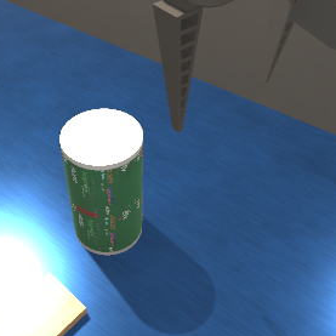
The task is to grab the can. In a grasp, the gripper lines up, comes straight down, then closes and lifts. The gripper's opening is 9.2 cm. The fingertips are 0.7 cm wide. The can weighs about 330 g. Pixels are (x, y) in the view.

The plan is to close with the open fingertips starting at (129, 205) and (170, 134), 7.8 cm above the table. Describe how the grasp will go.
A finger catches its edge, and pushes it aside.
